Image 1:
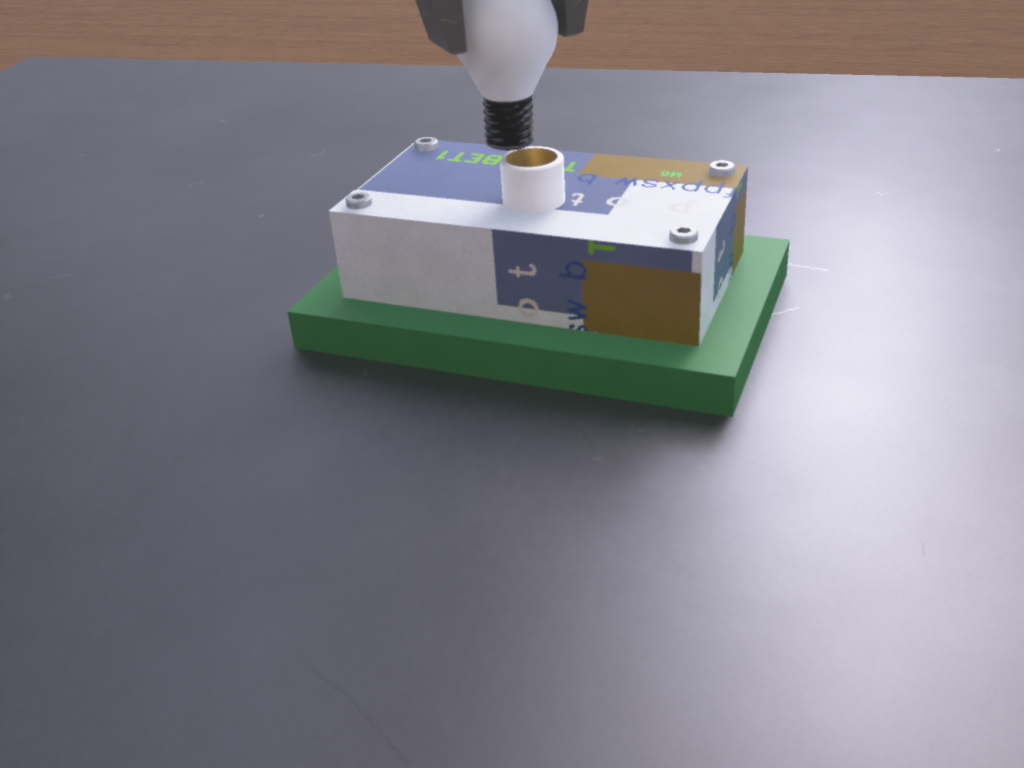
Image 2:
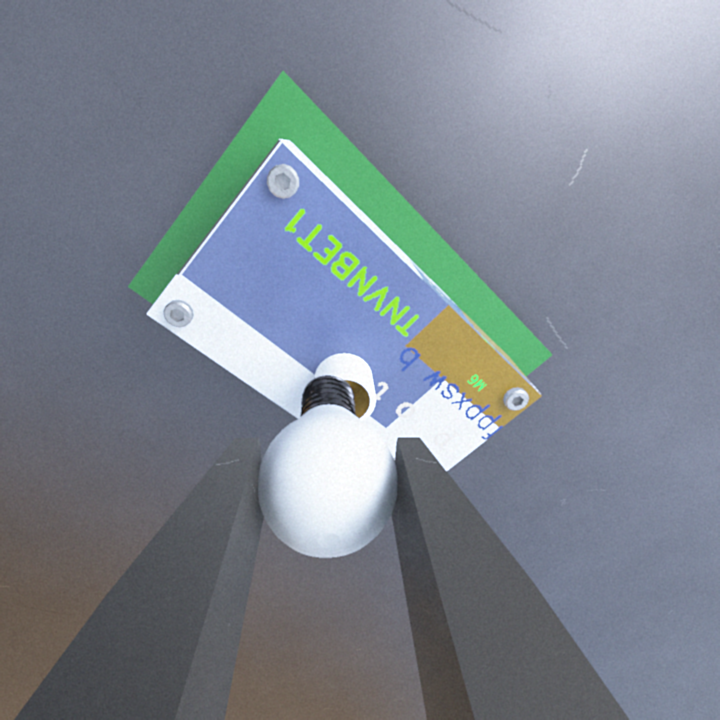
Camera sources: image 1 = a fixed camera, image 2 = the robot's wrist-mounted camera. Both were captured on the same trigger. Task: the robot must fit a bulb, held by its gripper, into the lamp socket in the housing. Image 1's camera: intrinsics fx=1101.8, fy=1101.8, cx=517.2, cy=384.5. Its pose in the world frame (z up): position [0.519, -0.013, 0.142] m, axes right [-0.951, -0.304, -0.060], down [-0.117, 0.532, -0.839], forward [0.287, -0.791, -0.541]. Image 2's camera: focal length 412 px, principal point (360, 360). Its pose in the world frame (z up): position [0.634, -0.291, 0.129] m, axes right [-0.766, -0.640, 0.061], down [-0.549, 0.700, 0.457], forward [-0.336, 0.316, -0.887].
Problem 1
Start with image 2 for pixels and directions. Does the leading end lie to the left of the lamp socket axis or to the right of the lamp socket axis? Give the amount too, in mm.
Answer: Left, 4 mm
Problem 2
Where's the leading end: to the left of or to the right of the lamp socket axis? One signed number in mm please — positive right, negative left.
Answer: -4
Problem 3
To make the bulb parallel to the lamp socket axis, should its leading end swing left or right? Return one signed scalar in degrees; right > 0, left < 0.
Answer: 1
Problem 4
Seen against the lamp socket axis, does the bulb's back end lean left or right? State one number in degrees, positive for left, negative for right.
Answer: -1
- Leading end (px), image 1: (509, 141)
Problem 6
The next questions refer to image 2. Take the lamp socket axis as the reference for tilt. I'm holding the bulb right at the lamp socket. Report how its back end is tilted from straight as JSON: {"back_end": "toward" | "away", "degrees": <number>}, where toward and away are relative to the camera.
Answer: {"back_end": "away", "degrees": 2}
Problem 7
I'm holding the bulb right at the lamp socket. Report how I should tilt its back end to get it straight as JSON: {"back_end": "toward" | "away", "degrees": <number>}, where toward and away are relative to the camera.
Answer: {"back_end": "toward", "degrees": 2}
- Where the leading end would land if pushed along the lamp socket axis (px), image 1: (510, 155)
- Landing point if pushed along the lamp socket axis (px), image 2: (328, 388)
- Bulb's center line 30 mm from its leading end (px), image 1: (503, 13)
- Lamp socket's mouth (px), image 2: (344, 402)
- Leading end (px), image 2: (327, 395)
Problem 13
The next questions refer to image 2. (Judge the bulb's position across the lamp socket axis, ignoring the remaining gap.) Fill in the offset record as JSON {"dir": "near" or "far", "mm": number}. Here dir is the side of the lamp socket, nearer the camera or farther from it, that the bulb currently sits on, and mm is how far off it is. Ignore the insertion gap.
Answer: {"dir": "near", "mm": 4}
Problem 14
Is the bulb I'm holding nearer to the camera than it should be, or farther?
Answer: It's nearer than it should be.
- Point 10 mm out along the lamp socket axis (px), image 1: (529, 116)
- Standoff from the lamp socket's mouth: 3 mm
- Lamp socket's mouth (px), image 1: (531, 157)
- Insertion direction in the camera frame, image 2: [-0.06, -0.46, 0.89]
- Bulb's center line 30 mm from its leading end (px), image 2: (328, 497)
